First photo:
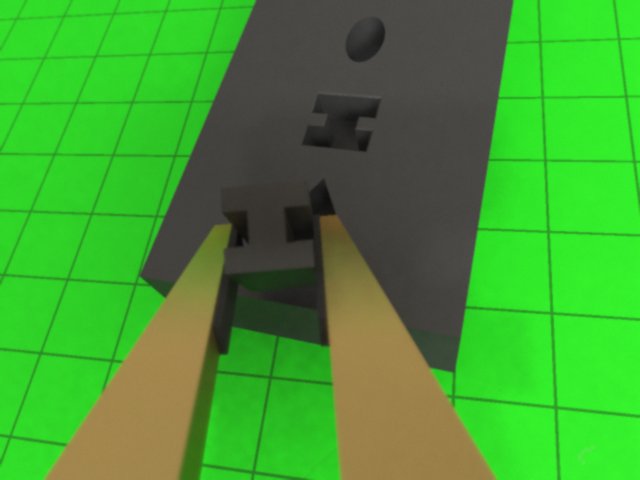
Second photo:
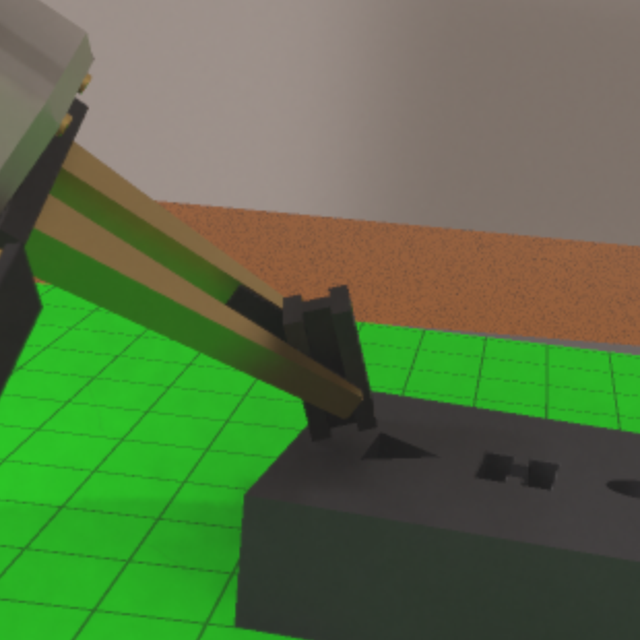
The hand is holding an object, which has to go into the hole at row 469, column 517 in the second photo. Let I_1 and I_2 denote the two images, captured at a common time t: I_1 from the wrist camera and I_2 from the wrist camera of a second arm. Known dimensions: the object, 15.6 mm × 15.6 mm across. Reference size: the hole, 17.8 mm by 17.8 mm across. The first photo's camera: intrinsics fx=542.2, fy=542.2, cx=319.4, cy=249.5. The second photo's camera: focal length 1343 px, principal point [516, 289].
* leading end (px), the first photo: [282, 255]
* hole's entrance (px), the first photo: [341, 120]
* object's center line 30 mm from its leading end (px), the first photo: [267, 227]
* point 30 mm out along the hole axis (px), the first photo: [321, 32]
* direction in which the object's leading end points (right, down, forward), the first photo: [0.02, 0.18, 0.98]
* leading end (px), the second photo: [343, 419]
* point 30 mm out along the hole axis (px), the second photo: [533, 348]
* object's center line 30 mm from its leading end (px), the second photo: [316, 307]
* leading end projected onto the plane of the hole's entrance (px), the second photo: [341, 436]
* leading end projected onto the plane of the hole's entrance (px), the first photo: [287, 264]
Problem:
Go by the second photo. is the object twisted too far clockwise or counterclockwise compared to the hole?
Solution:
counterclockwise
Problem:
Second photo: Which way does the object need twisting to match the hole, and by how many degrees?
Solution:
Clockwise, 18°
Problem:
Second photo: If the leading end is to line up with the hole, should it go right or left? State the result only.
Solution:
right
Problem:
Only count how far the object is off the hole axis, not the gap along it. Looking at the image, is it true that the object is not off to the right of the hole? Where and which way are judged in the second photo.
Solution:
Yes
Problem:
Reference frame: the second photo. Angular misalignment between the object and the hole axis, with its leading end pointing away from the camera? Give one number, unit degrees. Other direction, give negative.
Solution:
10
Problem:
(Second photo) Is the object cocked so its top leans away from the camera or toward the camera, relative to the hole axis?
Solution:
toward
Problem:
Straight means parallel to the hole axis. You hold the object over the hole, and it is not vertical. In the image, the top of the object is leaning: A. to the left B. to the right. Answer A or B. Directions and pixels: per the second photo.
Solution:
A
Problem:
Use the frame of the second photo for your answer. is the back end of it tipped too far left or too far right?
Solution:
left
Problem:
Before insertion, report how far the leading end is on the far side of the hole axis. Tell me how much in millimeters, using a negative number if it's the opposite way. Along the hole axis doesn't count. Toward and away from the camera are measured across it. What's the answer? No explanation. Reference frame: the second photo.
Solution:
9.9
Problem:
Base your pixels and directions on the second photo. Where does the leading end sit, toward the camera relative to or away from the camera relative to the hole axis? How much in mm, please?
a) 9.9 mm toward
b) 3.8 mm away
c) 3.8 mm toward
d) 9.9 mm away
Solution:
d
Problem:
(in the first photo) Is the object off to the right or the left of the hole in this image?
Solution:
The left
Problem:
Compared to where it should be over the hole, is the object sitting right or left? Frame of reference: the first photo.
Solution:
left
